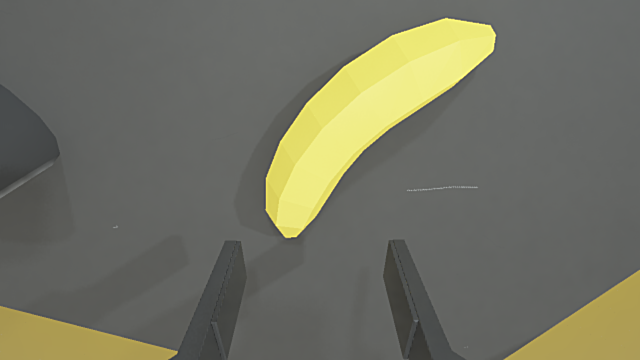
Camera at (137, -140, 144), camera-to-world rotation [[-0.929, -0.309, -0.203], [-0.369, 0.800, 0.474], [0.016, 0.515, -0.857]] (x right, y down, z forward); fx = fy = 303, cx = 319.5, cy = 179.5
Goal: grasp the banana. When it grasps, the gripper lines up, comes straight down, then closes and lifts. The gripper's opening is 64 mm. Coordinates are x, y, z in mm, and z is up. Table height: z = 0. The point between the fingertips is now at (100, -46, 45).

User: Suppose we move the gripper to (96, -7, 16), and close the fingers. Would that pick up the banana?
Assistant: No.

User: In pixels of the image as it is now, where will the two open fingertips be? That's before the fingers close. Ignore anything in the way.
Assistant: (244, 269) and (351, 268)
